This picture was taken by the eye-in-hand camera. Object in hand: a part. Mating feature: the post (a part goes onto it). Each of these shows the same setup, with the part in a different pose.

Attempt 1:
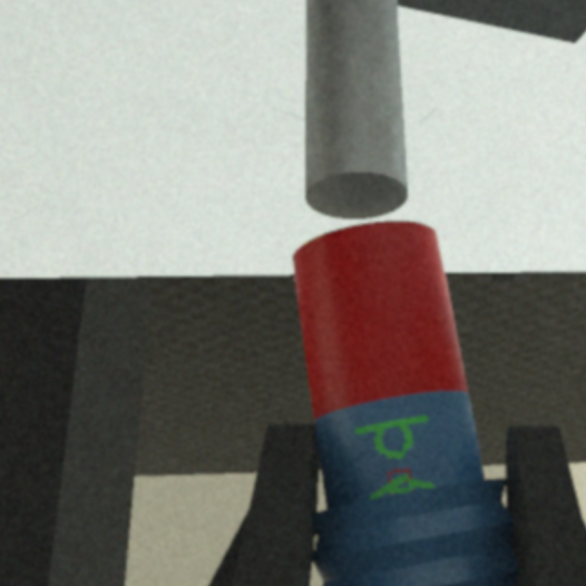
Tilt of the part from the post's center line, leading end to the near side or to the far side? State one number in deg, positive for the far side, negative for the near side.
-8
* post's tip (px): (356, 196)
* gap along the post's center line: 4.4 mm

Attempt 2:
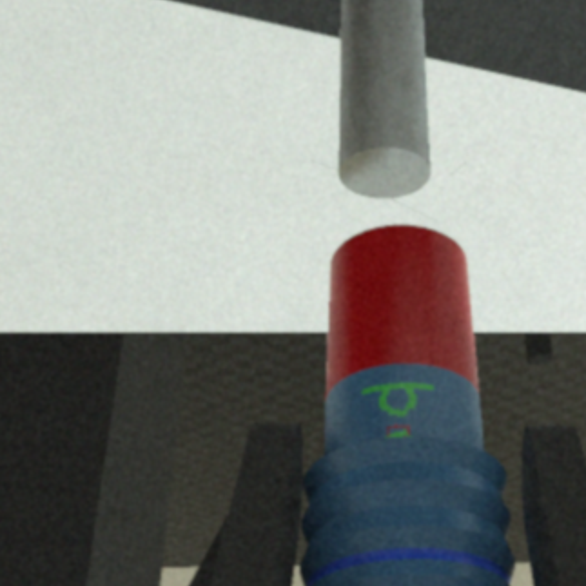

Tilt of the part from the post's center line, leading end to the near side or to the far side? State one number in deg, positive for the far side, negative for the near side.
8
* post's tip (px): (384, 174)
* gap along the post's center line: 11.4 mm

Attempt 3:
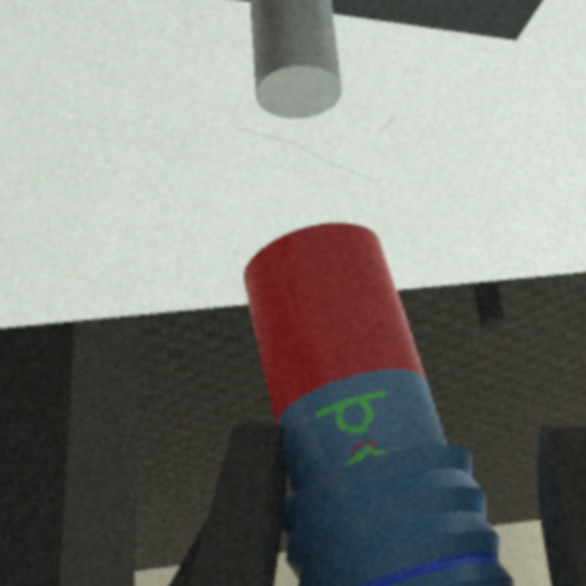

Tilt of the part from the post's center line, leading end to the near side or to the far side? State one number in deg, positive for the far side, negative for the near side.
1
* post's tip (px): (299, 93)
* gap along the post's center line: 24.8 mm

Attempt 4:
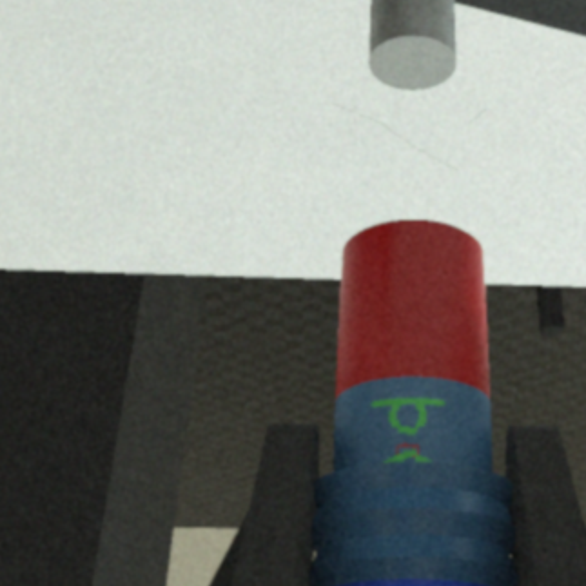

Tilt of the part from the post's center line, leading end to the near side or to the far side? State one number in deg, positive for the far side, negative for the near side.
0
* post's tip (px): (412, 64)
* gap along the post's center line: 25.8 mm
